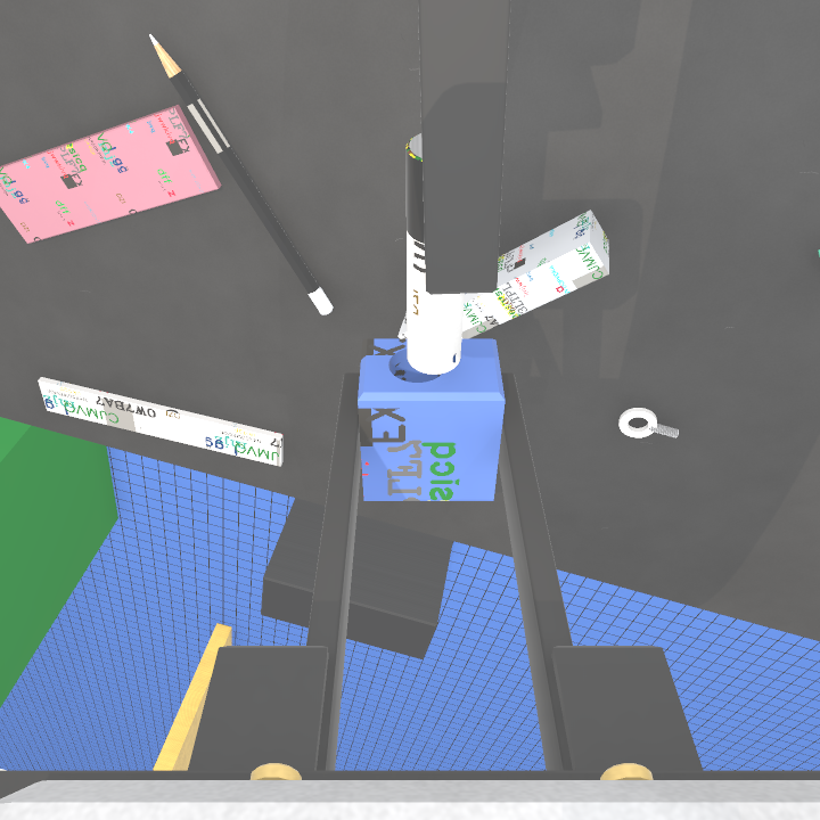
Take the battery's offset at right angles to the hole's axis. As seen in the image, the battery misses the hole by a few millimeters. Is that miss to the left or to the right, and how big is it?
To the right, 3.2 mm
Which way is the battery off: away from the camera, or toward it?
away
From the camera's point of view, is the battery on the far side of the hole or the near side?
The far side
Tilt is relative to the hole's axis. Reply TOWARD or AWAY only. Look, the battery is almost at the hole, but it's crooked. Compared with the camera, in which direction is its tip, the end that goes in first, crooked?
AWAY
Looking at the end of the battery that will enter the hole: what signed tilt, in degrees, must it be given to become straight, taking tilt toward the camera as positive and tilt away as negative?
5°
